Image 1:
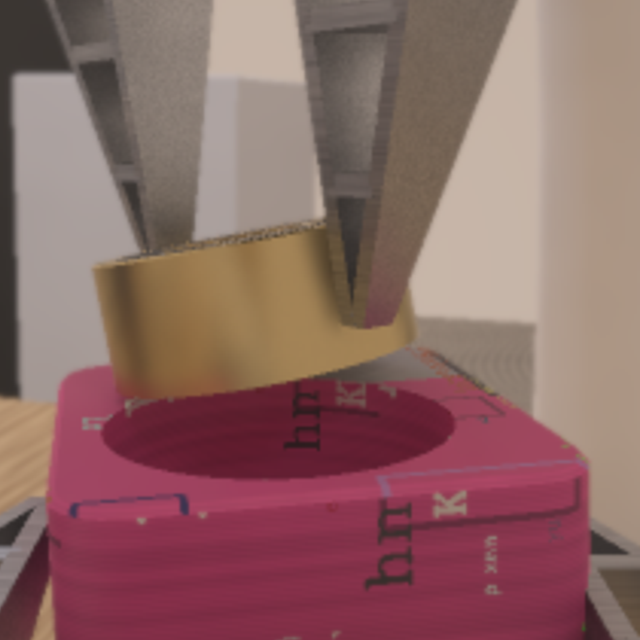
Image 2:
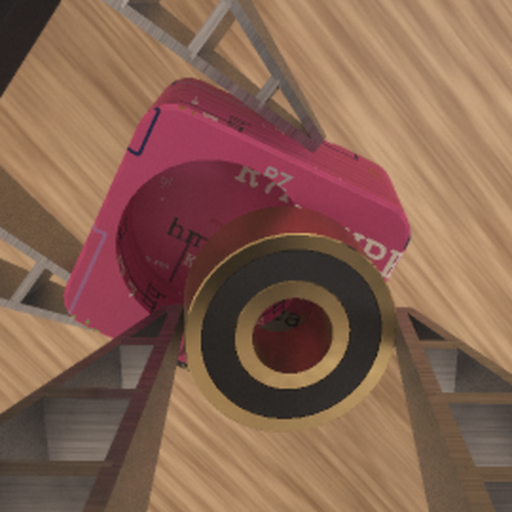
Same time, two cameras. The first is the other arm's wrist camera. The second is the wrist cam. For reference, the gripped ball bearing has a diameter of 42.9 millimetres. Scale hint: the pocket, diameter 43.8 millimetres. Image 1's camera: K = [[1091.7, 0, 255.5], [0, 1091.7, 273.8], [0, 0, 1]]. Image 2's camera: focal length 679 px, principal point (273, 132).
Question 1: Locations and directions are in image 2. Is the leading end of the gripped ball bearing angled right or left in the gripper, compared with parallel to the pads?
Left
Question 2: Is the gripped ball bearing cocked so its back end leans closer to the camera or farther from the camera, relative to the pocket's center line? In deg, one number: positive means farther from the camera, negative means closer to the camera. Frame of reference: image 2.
-6
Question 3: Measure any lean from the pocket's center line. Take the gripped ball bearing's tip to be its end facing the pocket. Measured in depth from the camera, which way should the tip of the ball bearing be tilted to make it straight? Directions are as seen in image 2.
Toward the camera
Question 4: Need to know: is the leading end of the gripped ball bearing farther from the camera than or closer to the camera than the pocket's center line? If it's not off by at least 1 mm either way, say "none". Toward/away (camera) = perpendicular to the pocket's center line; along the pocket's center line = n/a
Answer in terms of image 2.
Farther
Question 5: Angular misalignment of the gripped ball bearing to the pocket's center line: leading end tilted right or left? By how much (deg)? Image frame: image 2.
Left, 8°
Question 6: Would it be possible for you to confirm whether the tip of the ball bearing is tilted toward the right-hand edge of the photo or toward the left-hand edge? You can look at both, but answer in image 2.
It is tilted toward the left-hand edge.
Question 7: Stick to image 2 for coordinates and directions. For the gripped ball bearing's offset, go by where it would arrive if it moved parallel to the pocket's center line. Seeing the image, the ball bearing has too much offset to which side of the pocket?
The right
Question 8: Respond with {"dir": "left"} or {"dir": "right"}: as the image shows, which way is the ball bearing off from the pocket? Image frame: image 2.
{"dir": "right"}
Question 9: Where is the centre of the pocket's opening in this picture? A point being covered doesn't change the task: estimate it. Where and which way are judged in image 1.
(277, 421)
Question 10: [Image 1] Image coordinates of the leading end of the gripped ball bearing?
(267, 359)
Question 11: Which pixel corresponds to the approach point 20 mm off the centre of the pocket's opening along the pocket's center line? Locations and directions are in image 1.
(272, 262)
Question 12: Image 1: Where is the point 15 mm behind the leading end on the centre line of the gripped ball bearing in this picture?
(247, 254)
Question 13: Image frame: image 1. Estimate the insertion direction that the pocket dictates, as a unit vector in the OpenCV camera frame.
[0.03, 0.99, 0.15]
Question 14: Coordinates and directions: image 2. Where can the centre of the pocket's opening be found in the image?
(212, 251)
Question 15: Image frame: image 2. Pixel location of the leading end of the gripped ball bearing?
(280, 297)
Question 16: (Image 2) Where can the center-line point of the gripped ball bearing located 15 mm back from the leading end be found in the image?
(290, 329)
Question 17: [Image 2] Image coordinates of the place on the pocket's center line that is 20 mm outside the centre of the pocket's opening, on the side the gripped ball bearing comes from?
(201, 296)
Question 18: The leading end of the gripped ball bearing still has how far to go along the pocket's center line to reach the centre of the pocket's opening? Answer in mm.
3.8 mm
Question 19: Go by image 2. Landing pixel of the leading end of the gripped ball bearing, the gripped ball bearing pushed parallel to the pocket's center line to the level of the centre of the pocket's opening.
(280, 289)
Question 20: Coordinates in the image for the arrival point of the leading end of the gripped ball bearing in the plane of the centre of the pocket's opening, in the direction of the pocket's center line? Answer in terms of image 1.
(268, 385)
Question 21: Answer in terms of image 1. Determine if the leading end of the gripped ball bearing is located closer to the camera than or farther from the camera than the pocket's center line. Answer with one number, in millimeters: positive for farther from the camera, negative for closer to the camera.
+17.9
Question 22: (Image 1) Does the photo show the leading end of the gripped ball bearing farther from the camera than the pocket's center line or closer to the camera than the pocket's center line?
Farther
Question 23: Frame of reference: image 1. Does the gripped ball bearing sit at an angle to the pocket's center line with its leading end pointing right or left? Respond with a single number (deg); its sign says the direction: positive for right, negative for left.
+9
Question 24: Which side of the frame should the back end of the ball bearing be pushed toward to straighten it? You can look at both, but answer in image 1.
Right
